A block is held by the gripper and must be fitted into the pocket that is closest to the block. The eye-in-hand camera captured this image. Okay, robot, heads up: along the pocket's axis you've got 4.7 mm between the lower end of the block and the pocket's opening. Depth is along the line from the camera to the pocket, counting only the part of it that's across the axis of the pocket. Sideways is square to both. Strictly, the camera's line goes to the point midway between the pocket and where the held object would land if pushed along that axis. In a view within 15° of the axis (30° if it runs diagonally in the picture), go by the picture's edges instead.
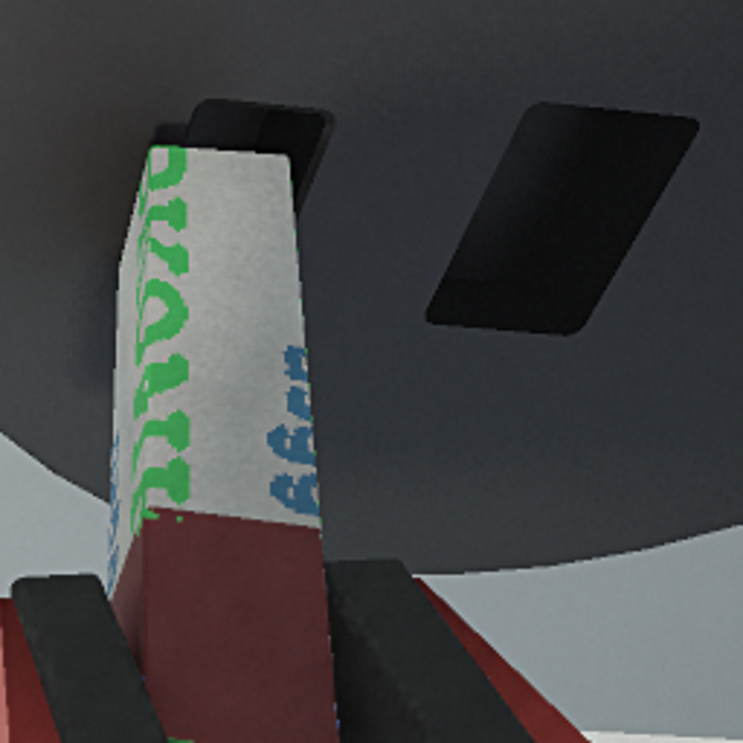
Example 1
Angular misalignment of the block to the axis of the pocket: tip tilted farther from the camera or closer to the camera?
closer
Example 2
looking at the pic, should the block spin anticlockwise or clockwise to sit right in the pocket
clockwise
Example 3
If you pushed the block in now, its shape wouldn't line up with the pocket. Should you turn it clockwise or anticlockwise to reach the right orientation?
Turn it clockwise.
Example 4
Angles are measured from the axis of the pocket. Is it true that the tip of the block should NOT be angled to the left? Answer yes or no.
no
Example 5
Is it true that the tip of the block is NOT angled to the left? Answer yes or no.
yes
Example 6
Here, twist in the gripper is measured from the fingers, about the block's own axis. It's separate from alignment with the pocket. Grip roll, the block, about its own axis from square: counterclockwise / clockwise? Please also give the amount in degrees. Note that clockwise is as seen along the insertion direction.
counterclockwise, 2°
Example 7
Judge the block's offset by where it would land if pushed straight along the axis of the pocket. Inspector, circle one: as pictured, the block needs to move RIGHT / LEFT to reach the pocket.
Right
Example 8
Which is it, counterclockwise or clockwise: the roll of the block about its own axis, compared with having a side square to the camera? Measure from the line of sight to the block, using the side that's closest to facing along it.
clockwise
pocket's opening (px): (235, 195)
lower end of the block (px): (198, 218)
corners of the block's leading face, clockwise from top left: (150, 144), (291, 155), (242, 286), (117, 274)
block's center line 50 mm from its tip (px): (205, 595)
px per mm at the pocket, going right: 9.4
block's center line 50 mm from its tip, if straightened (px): (411, 479)
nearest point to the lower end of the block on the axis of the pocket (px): (251, 212)
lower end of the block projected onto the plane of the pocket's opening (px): (185, 202)
